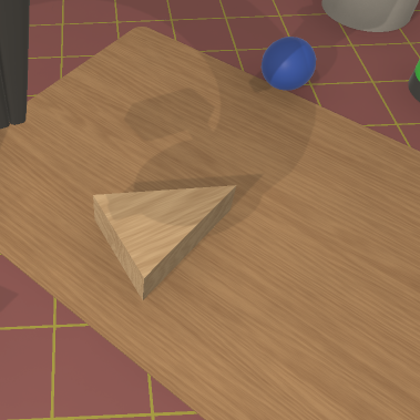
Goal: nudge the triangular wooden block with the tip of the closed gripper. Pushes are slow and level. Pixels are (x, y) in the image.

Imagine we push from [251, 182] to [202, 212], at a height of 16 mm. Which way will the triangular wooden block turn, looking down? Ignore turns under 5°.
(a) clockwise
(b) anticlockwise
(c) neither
a
